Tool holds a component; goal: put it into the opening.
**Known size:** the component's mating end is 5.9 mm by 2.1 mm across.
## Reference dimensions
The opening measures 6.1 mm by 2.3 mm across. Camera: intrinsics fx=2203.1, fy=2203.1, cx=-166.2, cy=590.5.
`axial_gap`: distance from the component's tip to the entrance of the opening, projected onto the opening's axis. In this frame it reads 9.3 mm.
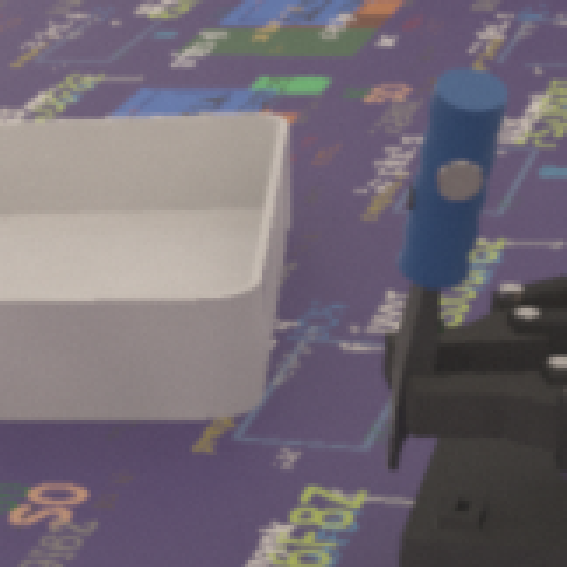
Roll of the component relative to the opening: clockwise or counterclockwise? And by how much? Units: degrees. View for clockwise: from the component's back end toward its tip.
Unclear from this view: probably between 31° clockwise and 24° counterclockwise. A closer look or another angle would help.
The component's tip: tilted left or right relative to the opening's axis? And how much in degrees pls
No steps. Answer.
9° left
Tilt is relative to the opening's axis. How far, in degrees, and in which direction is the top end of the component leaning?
9° to the right
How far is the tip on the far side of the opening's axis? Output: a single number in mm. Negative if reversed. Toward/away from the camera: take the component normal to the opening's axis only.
0.4
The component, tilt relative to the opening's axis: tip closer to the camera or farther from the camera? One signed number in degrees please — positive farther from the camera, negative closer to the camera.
16
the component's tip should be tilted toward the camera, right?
yes
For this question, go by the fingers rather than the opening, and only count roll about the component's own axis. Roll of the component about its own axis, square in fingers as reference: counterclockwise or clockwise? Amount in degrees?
Hard to tell from this view: probably between 39° clockwise and 16° counterclockwise. A closer look or another angle would help.
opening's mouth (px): (462, 504)
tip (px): (391, 461)
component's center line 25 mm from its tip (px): (412, 364)
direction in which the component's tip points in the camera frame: [0.01, 0.72, 0.70]
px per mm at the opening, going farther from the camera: 2.0
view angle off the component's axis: 51°
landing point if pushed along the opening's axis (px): (391, 502)
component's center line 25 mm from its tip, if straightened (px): (393, 346)
